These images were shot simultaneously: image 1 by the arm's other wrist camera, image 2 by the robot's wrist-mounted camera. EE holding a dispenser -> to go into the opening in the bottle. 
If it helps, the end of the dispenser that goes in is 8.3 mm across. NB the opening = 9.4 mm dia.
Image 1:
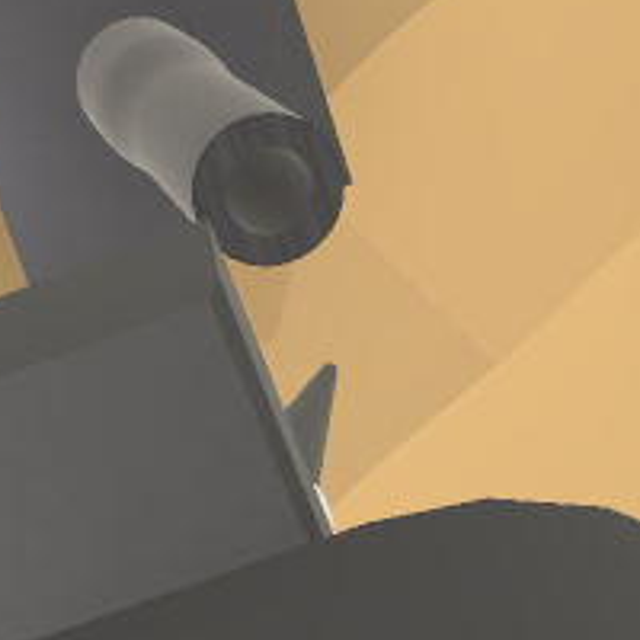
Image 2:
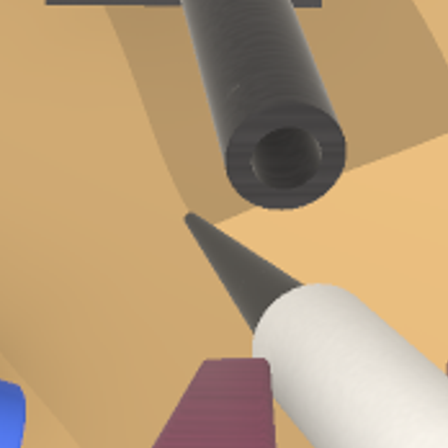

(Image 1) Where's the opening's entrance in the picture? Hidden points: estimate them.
(269, 190)
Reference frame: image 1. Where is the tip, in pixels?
(329, 371)
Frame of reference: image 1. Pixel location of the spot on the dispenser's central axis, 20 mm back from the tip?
(304, 423)
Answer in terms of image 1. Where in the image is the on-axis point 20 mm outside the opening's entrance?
(307, 223)
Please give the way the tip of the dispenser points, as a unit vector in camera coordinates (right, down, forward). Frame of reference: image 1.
[0.20, -0.25, 0.95]
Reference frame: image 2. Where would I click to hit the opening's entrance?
(286, 158)
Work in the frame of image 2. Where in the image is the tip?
(190, 219)
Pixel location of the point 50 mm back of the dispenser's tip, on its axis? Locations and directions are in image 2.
(311, 342)
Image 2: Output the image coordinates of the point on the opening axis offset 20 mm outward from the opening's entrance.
(312, 238)
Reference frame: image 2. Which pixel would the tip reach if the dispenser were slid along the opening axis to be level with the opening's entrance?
(174, 143)
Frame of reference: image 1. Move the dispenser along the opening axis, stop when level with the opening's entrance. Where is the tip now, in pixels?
(291, 329)
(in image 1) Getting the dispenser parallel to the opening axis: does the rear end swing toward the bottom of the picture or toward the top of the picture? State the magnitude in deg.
0°
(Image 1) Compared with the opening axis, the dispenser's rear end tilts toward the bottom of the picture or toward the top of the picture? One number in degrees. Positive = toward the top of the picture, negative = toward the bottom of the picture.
0
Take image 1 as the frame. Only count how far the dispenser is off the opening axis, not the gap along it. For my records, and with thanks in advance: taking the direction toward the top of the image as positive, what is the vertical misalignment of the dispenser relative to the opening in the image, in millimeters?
-14.9 mm
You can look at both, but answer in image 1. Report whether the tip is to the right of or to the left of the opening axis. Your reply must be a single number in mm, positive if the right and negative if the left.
2.7
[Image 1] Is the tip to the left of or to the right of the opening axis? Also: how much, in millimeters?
right, 2.7 mm
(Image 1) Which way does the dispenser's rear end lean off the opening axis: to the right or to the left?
left
